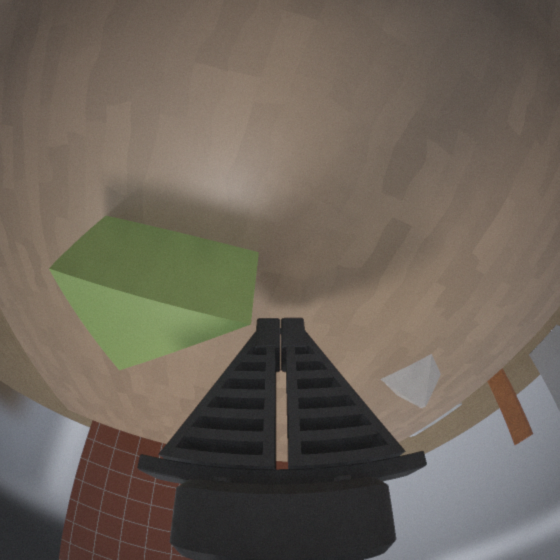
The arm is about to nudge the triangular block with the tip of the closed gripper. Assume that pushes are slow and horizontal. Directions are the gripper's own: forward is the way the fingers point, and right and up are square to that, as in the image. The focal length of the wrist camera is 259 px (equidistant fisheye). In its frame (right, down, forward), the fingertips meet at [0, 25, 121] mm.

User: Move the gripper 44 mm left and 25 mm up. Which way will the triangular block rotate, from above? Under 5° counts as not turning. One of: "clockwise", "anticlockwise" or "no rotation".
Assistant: anticlockwise
